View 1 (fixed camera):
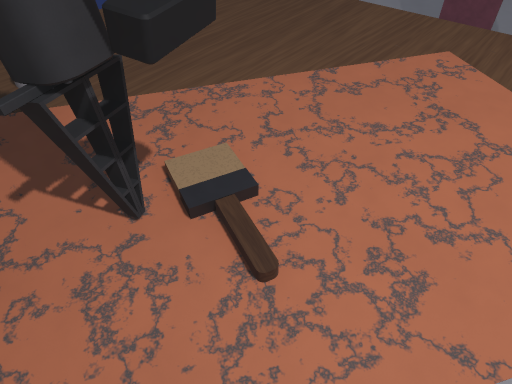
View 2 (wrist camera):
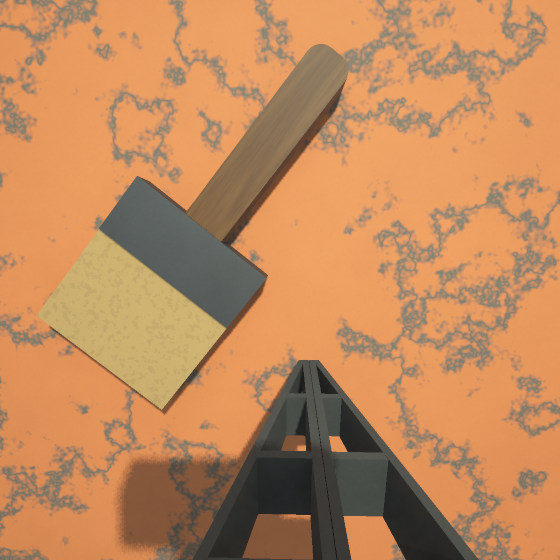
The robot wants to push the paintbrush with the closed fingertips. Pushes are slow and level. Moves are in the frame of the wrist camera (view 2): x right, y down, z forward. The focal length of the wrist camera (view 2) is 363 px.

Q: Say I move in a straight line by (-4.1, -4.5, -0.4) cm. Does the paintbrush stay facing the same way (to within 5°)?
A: Yes.

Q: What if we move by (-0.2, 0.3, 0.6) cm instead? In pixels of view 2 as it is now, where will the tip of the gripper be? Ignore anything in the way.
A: (301, 376)
